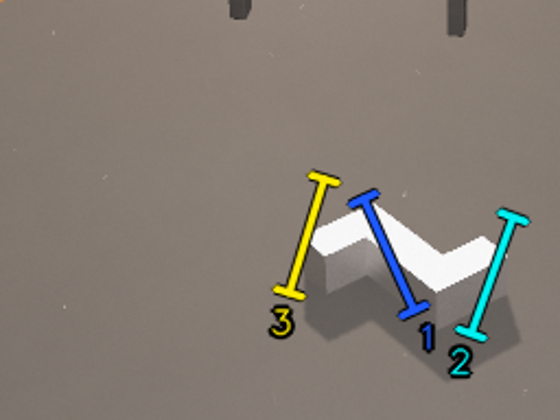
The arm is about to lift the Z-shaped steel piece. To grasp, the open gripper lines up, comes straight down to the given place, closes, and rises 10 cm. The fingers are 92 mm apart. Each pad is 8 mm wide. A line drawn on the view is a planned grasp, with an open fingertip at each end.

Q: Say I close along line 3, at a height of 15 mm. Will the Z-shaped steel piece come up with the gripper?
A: No
